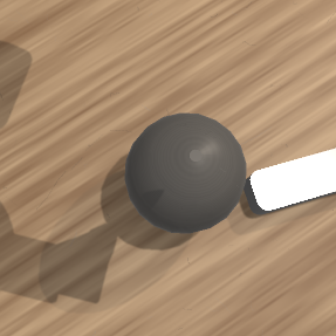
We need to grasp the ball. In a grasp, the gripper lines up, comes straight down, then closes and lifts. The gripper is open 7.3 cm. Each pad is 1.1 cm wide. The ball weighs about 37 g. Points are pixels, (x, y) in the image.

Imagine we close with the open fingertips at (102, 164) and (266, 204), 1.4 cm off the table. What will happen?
It's held firmly, and lifts cleanly.
